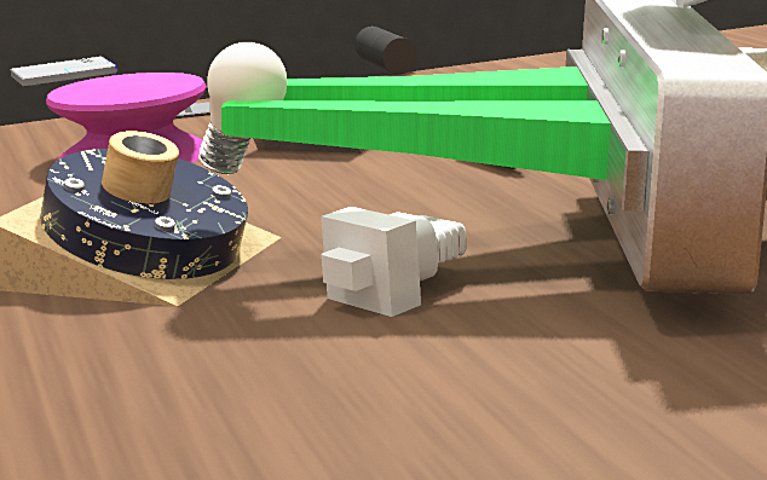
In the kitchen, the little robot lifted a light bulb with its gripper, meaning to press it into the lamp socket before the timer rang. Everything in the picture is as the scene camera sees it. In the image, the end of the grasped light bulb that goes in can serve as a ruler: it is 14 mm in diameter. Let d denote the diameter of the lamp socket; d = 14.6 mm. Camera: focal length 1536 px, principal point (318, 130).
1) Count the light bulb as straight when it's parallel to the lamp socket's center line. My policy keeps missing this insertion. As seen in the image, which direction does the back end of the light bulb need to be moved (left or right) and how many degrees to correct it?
Left, 6.1 degrees

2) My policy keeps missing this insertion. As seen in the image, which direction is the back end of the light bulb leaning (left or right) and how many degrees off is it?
Right, 6.1 degrees

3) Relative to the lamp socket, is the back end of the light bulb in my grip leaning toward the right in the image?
Yes

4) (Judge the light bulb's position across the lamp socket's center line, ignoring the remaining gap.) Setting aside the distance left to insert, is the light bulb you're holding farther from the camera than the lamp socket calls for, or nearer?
Nearer

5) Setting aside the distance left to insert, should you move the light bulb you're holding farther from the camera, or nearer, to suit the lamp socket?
Farther

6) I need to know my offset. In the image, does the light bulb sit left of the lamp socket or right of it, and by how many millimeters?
Right of it, 23.7 mm

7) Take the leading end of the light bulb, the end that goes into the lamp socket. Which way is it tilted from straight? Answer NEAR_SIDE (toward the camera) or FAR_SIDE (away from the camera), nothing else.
FAR_SIDE

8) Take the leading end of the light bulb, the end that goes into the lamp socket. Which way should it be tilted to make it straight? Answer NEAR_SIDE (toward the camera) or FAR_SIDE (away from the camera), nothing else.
NEAR_SIDE
